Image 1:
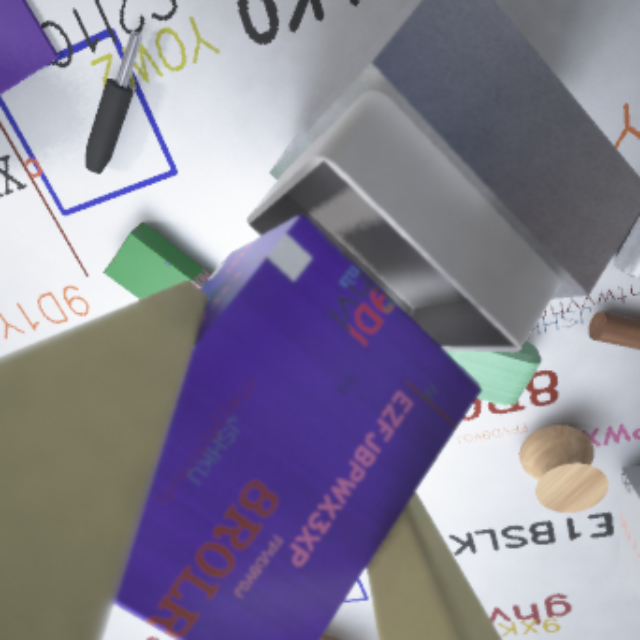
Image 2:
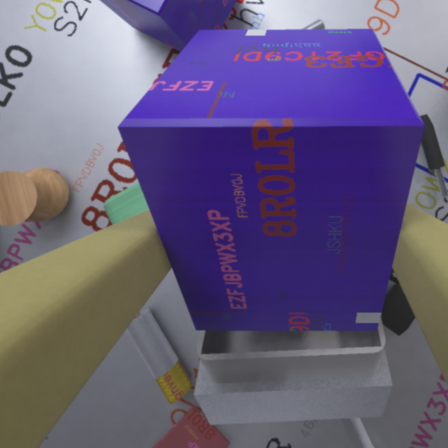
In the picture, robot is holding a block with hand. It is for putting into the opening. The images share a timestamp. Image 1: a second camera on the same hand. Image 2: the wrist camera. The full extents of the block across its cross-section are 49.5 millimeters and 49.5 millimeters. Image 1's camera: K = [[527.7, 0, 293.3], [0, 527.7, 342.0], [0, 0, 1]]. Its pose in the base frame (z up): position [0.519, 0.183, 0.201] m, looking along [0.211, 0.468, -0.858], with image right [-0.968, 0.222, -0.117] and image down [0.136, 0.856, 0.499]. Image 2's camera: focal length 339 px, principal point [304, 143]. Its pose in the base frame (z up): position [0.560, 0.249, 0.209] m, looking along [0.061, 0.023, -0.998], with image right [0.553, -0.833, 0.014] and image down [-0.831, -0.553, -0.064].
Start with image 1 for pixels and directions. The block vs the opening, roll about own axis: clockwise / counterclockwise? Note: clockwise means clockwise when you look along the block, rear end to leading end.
clockwise
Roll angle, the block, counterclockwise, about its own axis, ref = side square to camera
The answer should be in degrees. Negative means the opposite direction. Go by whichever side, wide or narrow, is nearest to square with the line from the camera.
-19.4
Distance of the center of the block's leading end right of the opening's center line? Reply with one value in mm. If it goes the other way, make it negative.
0.4
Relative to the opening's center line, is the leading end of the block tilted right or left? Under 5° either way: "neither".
neither
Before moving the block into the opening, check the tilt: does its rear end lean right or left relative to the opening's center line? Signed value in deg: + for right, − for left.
-0.6
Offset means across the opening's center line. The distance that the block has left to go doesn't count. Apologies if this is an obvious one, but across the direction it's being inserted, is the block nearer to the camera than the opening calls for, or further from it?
nearer
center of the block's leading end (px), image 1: [342, 308]
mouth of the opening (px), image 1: [363, 276]
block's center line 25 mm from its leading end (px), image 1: [275, 397]
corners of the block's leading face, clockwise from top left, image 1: [236, 251], [305, 215], [478, 382], [364, 365]
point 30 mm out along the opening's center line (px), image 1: [287, 380]
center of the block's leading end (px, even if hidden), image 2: [290, 256]
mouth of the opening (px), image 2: [291, 270]
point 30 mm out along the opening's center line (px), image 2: [287, 211]
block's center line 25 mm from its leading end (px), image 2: [287, 202]
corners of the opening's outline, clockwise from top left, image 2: [227, 216], [354, 211], [381, 346], [200, 354]
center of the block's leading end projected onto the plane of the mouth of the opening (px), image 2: [291, 273]
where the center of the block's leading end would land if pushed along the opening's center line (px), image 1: [365, 276]
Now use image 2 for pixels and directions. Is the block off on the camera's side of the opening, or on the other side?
the camera's side
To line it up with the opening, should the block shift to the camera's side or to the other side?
the other side
